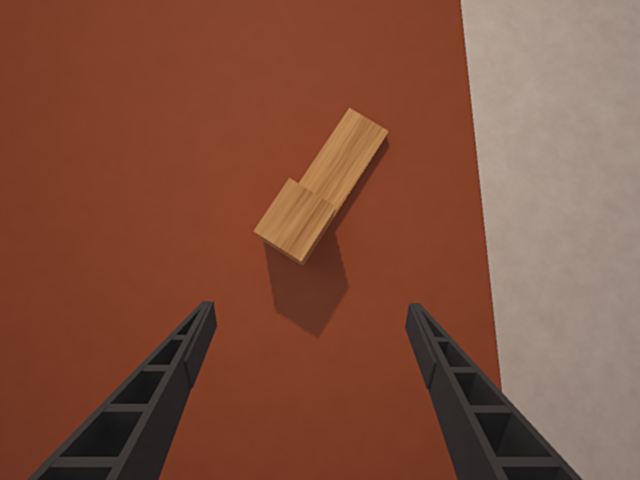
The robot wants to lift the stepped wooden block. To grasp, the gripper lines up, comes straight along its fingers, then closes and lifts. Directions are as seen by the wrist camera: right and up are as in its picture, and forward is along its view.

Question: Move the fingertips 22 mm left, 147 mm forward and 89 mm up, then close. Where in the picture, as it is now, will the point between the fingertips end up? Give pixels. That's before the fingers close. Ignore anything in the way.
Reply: (290, 175)

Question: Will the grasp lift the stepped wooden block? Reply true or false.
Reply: false

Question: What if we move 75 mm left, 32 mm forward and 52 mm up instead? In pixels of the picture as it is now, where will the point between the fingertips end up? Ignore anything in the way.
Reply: (172, 202)

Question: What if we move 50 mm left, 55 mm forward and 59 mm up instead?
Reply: (231, 195)
